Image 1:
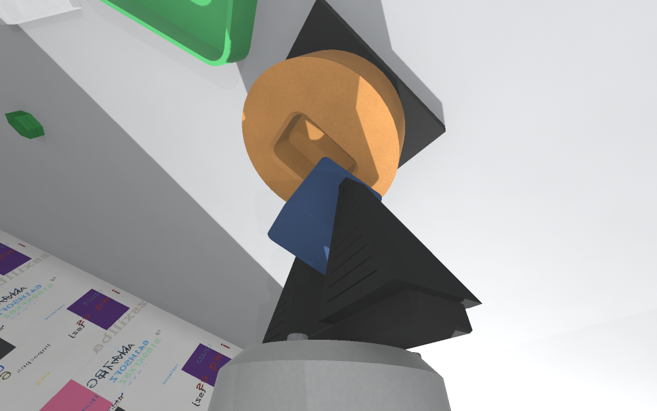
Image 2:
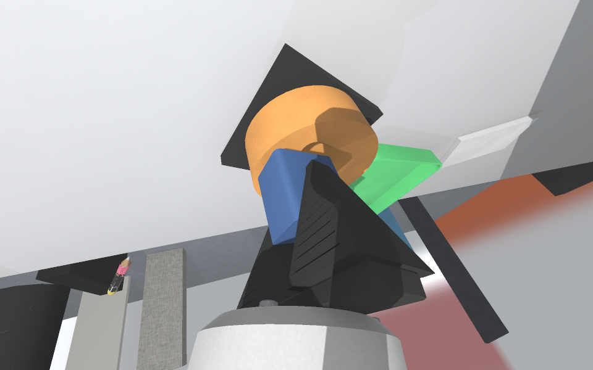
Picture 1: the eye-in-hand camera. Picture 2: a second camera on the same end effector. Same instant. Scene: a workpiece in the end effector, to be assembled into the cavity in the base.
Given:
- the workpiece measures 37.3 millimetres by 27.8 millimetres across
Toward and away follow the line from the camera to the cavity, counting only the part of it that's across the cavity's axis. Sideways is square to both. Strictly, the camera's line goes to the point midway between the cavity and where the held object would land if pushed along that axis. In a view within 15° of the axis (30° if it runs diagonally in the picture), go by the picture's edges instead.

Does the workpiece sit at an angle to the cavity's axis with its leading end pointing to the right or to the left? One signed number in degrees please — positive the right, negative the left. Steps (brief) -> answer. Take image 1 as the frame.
Leading end at (340, 193)
30 mm back along its center line: (320, 230)
If it were straight, that would be at (320, 230)
The difference has a component of 0.0 px to the left
At about 2.27 px/mm, that's 0.0 / 2.27 = 0.0 mm
Its tail end leans asin(0.0 / 30) = 0° that way
Answer: 0

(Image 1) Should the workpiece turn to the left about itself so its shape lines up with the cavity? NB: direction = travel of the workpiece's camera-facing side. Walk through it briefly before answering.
Across its leading end, its midline runs from (311, 173) to (368, 212)
Matched to the cavity, that would run from (314, 170) to (365, 215)
So it's rolled about 8° to the left
Answer: no

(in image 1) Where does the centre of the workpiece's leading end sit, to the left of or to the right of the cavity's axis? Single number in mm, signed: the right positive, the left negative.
+23.0

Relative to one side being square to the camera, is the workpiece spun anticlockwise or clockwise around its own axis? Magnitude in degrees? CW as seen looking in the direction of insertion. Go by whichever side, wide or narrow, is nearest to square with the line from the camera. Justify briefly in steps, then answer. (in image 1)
Across its leading end, its midline runs from (311, 173) to (368, 212)
Square to the camera, that would run from (309, 177) to (371, 209)
So it's rolled about 9° clockwise
Answer: 9 degrees clockwise

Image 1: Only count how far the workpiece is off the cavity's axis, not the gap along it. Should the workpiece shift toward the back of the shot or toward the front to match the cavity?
Toward the front

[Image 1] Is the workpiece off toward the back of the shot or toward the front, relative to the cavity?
Toward the back

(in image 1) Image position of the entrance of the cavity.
(311, 160)

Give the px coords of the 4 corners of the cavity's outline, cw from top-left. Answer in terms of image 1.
(296, 110), (358, 168), (323, 200), (268, 153)

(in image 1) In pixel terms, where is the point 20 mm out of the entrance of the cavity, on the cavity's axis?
(295, 178)

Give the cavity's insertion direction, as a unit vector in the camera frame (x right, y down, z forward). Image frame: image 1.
[0.33, -0.58, 0.75]

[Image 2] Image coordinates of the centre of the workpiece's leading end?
(294, 168)

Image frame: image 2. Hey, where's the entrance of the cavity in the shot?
(320, 166)

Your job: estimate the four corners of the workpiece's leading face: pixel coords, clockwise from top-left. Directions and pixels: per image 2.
(275, 147), (332, 156), (308, 184), (255, 180)

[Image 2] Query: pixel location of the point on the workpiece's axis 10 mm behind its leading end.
(299, 182)

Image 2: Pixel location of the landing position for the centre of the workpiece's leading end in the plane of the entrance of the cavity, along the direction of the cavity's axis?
(291, 160)

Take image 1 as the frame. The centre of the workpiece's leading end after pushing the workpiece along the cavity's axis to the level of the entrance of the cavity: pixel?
(343, 187)

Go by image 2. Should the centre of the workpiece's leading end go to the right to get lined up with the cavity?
yes

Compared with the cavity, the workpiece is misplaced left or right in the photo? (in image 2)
Left
